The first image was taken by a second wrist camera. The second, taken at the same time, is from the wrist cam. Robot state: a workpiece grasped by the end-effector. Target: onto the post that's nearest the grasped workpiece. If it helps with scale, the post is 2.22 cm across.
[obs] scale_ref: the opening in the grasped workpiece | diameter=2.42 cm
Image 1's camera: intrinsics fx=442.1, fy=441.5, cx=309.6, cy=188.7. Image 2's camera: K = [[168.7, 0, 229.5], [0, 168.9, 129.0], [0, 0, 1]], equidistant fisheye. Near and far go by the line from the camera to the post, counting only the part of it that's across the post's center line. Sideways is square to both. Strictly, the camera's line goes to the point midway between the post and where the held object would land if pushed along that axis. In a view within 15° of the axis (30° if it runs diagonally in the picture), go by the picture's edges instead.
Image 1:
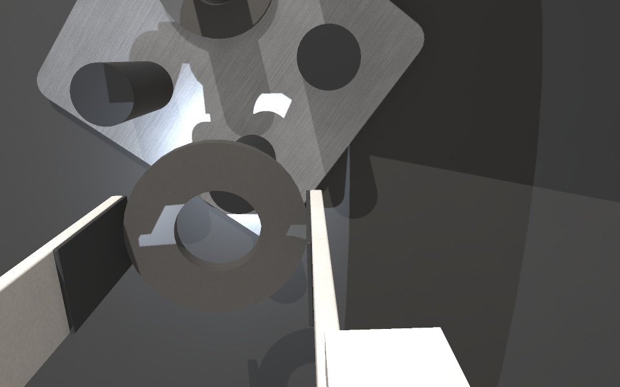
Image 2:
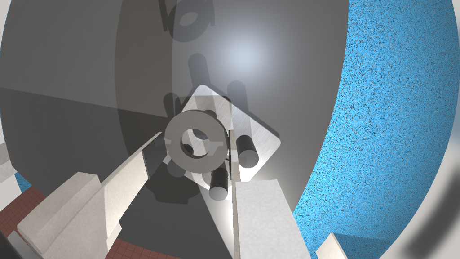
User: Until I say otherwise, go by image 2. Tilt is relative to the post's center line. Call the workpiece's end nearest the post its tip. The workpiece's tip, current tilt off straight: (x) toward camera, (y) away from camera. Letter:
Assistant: x
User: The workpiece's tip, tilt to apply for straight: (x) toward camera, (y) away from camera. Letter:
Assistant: y
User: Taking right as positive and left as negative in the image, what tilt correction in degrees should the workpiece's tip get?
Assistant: -6°
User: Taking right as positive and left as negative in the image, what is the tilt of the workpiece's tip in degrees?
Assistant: 6°
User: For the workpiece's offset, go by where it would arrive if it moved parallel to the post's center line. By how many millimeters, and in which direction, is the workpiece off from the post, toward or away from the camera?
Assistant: 0.9 mm toward the camera
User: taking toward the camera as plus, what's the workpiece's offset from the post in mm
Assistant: +0.9 mm
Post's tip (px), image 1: (238,186)
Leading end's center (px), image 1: (219,225)
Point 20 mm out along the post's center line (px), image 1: (229,203)
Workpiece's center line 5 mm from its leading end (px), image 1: (218,231)
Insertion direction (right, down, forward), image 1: [-0.01, -0.29, 0.96]
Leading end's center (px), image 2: (196,141)
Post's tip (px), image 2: (203,129)
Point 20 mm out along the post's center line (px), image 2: (200,135)
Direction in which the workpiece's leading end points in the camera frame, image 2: [0.11, -0.29, 0.95]
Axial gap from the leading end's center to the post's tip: 37.6 mm
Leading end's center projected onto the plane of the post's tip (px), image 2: (203,128)
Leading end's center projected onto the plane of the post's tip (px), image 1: (238,188)
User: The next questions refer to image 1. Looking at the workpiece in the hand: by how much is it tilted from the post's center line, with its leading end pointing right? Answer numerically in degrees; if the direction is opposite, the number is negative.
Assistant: -6
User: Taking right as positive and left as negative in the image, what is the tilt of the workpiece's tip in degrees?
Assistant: -6°
